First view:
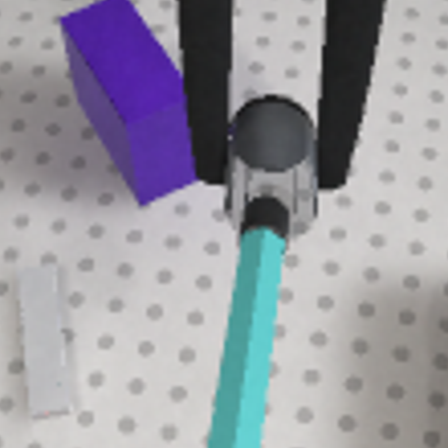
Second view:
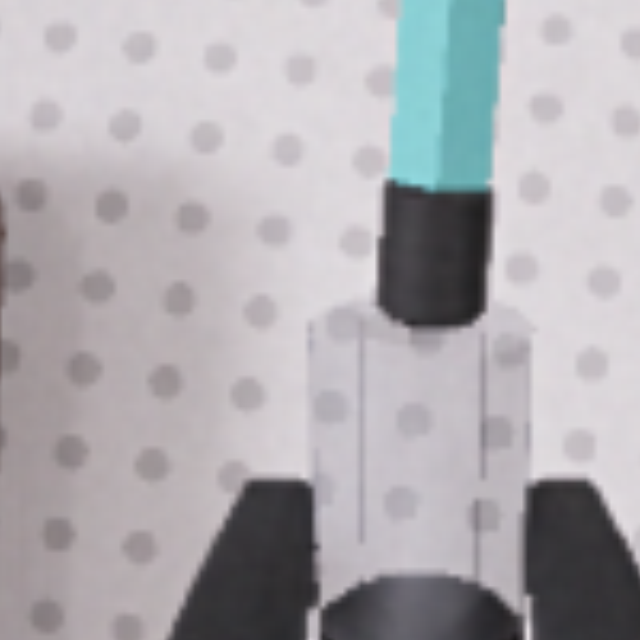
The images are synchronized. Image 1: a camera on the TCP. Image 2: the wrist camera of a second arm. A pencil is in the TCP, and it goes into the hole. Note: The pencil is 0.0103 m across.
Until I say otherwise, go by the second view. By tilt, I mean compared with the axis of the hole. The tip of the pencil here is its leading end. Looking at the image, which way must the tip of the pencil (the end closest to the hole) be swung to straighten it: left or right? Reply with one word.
right

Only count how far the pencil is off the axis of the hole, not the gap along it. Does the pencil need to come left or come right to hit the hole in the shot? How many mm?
Left, 1 mm

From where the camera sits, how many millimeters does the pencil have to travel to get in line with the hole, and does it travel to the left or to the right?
1 mm, to the left

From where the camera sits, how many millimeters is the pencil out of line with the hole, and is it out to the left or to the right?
1 mm, to the right
